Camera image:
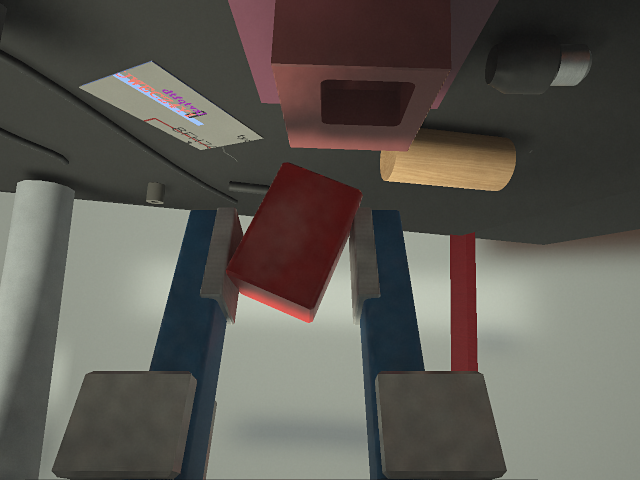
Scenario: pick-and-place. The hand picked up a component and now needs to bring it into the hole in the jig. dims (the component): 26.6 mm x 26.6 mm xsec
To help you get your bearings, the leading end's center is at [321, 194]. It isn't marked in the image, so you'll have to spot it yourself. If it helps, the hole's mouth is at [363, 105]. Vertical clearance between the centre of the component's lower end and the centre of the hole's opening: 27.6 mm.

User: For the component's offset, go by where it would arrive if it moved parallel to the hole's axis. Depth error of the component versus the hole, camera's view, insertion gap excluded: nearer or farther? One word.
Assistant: farther
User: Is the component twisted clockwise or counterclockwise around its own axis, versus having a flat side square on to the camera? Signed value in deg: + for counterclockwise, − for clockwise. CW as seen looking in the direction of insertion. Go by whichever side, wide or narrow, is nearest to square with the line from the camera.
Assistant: 9.4
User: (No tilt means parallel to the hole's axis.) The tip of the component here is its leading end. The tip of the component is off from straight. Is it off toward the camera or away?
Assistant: away
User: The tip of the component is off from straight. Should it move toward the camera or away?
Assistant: toward
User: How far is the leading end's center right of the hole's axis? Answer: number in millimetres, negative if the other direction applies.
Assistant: -12.6
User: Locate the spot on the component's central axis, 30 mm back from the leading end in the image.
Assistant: [283, 274]
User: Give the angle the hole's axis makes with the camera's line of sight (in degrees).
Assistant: 61.2°
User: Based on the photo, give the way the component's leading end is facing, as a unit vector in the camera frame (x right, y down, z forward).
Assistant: [0.39, -0.86, 0.34]
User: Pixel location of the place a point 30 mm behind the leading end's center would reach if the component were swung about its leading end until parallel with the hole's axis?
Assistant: [317, 285]
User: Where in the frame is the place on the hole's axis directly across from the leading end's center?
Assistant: [361, 188]
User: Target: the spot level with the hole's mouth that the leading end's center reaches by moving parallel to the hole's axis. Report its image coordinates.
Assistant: [325, 117]
